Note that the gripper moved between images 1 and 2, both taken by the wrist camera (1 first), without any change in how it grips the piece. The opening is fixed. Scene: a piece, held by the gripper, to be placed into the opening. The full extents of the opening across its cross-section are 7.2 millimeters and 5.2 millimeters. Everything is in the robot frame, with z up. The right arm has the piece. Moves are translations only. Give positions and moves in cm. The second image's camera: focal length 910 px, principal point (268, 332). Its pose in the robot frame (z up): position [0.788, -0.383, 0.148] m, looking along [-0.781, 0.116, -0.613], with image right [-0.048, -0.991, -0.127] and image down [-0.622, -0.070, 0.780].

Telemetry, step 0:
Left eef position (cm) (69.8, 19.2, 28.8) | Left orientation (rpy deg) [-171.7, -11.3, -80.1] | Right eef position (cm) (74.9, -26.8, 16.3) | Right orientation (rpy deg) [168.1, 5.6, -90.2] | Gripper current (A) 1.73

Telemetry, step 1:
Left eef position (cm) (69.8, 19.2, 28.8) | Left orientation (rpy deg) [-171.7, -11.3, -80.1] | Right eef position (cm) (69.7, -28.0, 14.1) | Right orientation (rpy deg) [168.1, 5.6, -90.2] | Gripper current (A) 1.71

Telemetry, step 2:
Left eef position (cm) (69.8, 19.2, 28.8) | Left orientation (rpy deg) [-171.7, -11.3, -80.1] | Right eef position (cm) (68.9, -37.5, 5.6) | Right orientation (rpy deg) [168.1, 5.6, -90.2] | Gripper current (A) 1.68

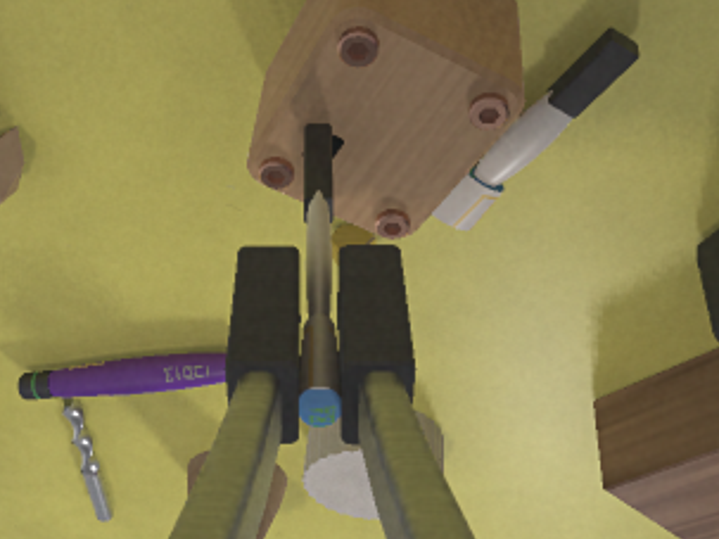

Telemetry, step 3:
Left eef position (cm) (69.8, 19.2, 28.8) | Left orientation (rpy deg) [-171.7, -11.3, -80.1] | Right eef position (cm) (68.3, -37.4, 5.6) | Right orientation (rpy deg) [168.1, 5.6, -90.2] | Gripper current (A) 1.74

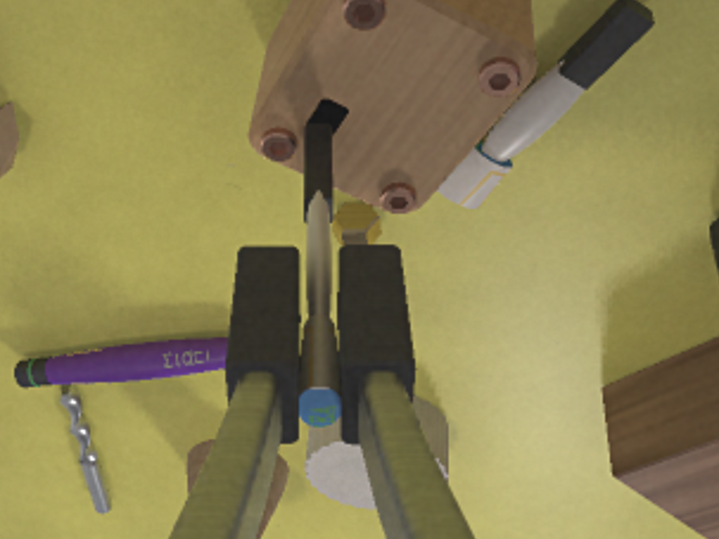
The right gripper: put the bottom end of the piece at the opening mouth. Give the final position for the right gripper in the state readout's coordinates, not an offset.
(68.6, -37.5, 5.5)

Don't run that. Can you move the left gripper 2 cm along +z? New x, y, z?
(69.8, 19.2, 30.8)

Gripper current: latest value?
1.74 A
